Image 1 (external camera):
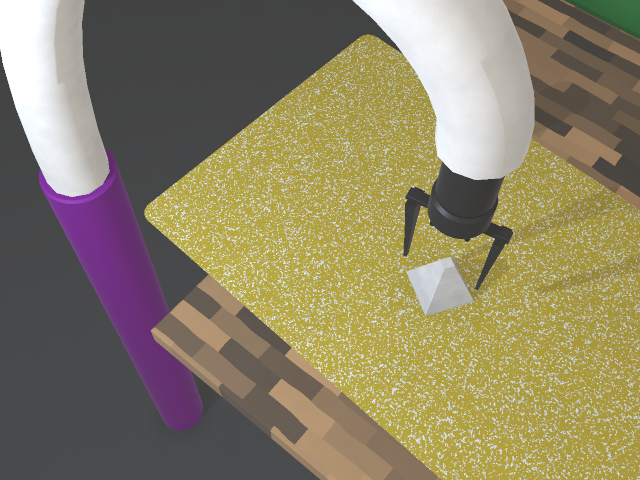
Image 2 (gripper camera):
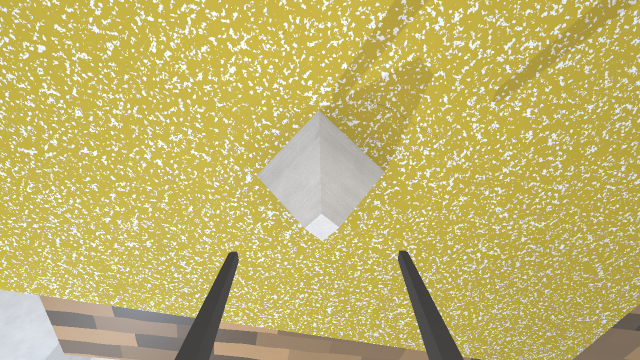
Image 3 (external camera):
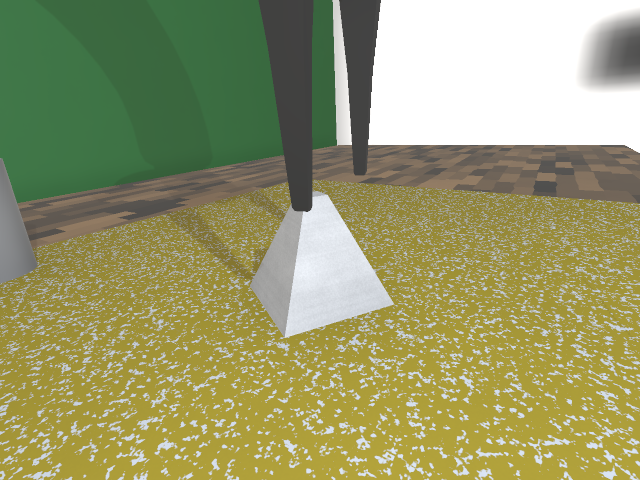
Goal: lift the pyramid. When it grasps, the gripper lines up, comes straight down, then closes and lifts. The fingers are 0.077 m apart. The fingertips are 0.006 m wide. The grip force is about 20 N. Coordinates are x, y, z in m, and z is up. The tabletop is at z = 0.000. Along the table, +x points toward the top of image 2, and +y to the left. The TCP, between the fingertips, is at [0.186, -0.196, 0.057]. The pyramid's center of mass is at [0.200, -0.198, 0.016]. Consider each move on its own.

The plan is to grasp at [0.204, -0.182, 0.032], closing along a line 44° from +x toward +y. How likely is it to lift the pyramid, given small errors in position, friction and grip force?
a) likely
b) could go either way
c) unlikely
a

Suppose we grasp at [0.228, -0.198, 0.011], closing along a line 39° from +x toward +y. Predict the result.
A finger hits the pyramid on the way in.

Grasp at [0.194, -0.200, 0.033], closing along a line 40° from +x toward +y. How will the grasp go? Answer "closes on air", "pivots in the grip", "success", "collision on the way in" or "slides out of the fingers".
success

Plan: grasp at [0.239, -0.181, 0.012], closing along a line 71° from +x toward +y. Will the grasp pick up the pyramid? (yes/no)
no

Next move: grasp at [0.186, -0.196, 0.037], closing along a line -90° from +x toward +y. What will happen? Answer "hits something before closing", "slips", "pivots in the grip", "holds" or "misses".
slips

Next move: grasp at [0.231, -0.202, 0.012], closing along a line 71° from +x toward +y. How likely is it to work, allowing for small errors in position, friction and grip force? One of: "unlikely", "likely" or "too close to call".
unlikely

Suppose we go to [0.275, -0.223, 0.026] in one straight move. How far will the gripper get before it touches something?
All the way

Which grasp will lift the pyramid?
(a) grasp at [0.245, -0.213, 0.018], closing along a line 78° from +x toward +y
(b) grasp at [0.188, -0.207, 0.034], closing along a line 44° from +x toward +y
(b)

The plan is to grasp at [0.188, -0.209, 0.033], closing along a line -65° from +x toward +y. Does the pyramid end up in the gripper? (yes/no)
no

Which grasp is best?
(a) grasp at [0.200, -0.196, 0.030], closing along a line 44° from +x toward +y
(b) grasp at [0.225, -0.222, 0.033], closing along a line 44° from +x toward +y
(a)

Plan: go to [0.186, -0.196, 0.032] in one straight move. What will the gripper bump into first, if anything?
Nothing
